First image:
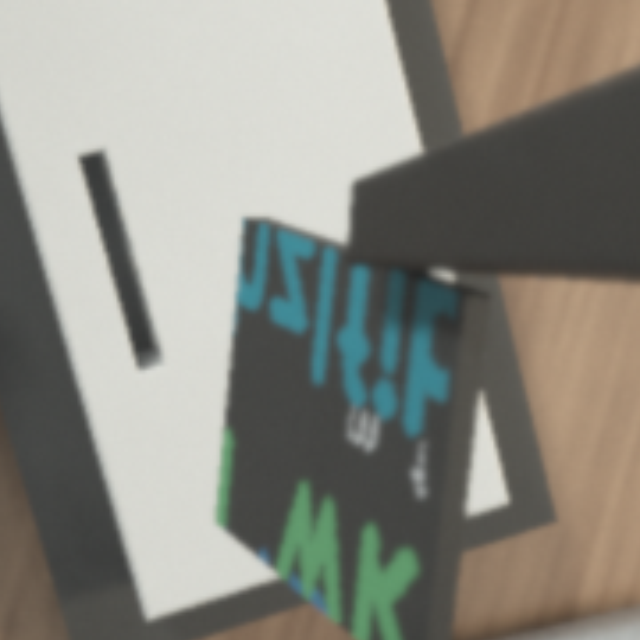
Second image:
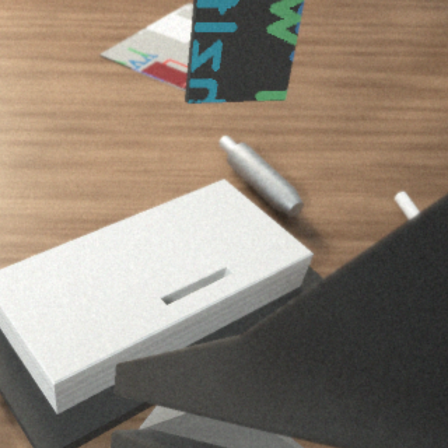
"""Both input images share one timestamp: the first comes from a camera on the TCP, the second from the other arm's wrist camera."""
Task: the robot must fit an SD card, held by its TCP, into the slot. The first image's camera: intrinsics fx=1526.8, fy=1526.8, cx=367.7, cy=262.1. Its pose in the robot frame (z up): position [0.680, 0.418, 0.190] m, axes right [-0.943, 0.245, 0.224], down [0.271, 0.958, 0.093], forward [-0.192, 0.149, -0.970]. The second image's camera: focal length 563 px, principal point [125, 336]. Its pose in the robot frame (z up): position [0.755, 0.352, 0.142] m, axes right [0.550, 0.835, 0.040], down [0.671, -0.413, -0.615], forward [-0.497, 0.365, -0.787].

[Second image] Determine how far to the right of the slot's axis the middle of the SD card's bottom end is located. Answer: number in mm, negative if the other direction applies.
0
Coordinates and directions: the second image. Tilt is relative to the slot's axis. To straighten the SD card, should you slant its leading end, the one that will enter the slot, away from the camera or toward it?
away
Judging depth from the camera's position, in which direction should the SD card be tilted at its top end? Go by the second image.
Toward the camera's position
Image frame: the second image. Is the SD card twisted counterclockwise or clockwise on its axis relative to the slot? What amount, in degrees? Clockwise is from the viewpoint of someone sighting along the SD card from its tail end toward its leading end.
19° clockwise
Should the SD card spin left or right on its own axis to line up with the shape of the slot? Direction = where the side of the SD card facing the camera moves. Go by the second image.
Right
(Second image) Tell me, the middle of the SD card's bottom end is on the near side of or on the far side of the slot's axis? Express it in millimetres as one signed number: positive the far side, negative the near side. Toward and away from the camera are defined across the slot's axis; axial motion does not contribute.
6
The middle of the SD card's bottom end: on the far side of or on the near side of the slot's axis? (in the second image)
Far side
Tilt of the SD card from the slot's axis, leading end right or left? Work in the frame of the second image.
Right
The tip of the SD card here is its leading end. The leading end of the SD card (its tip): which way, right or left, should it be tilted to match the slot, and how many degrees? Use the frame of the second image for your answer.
Left, 4°
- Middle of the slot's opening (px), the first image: [121, 262]
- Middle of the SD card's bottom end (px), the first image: [239, 370]
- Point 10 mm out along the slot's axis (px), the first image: [127, 271]
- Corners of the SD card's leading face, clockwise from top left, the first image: [241, 215], [266, 216], [238, 520], [213, 521]
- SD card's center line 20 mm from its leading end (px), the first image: [360, 440]
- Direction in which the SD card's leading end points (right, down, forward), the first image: [-0.47, -0.17, 0.87]
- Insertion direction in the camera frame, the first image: [-0.22, -0.09, 0.97]
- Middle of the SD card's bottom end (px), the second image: [235, 101]
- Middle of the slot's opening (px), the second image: [197, 285]
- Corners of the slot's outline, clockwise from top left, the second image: [160, 298], [226, 266], [233, 272], [166, 304]
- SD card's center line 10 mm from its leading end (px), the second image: [242, 52]
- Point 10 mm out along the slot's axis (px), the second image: [202, 260]
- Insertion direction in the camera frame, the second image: [-0.04, 0.62, 0.79]
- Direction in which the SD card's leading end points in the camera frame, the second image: [-0.03, 0.81, 0.59]
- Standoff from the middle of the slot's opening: 55 mm
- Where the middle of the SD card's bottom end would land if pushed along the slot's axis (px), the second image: [201, 270]
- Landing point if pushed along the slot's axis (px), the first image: [170, 291]
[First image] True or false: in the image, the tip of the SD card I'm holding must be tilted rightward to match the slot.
True
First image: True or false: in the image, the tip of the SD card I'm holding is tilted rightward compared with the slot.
False
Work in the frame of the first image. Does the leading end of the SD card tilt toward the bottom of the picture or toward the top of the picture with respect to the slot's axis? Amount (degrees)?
5° up
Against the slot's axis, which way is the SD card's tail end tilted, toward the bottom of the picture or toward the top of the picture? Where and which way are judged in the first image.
Down
